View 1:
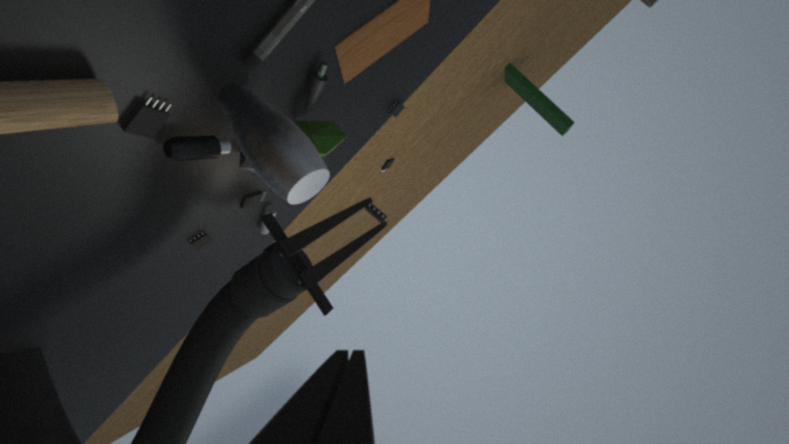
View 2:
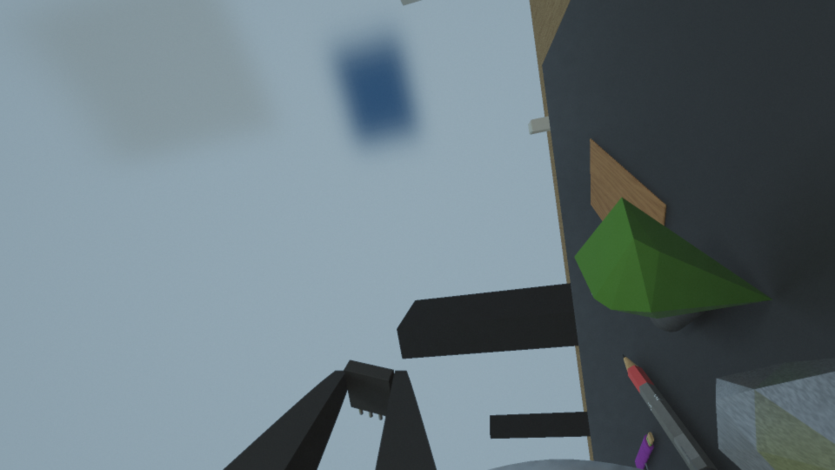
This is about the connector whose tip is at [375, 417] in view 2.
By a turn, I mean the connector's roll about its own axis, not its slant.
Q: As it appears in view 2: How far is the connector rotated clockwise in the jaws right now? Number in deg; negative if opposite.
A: 17
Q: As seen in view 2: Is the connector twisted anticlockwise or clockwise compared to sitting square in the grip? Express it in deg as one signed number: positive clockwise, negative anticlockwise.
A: 17
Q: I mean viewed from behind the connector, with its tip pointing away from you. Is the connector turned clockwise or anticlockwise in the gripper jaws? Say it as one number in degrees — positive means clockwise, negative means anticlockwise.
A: 17
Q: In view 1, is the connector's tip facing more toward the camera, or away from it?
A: Toward
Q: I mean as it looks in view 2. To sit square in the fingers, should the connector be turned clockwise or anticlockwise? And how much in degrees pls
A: Anticlockwise, 17 degrees
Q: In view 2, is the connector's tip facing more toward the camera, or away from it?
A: Away
